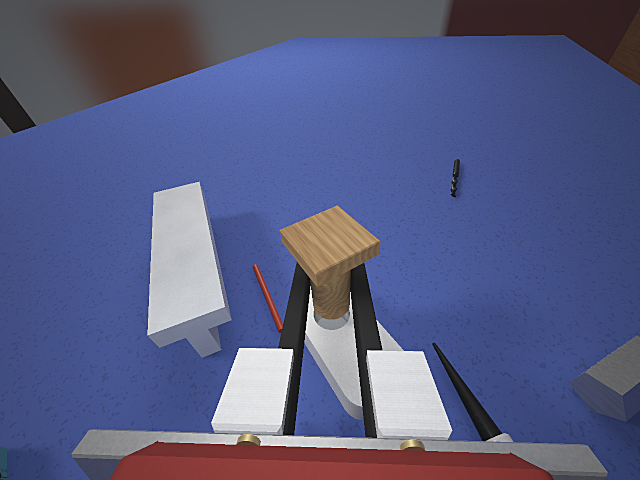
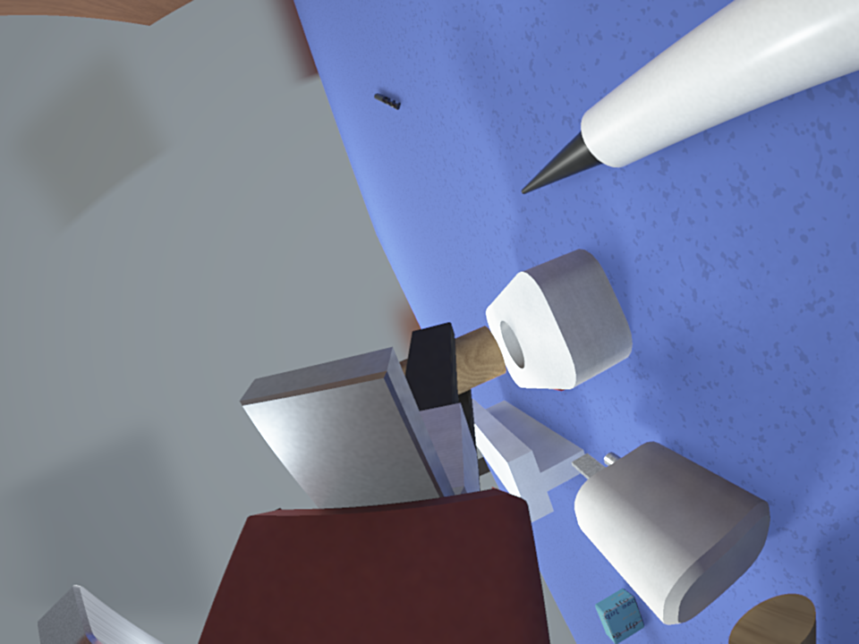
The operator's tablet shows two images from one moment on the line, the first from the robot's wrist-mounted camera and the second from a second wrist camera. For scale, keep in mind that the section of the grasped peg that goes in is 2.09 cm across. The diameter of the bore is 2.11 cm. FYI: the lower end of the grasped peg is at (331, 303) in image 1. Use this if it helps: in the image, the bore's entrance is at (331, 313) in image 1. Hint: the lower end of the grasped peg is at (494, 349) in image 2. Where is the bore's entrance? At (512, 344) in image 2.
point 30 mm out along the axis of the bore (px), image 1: (330, 280)
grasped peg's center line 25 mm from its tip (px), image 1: (330, 274)
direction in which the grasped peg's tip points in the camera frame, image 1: [0.05, 0.73, 0.68]
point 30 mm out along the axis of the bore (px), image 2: (442, 375)
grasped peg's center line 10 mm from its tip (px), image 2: (471, 359)
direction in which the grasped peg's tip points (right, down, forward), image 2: [0.92, -0.38, 0.08]
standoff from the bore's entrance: 7.0 mm
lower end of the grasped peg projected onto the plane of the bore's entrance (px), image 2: (509, 342)
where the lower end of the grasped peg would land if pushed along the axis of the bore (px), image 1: (331, 310)
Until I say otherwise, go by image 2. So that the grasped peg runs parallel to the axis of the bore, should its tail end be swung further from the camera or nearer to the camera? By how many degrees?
0.0°
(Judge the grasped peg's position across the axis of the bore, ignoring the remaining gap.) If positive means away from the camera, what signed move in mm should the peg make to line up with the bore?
-1.7 mm
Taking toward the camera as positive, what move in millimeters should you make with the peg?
1.7 mm
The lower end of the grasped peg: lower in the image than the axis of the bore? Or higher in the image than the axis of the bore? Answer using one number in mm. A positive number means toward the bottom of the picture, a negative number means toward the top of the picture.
-1.2
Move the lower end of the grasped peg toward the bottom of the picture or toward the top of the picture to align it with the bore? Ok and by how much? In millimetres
1.2 mm down
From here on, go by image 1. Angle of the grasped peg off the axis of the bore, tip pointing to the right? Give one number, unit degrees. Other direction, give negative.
0.0
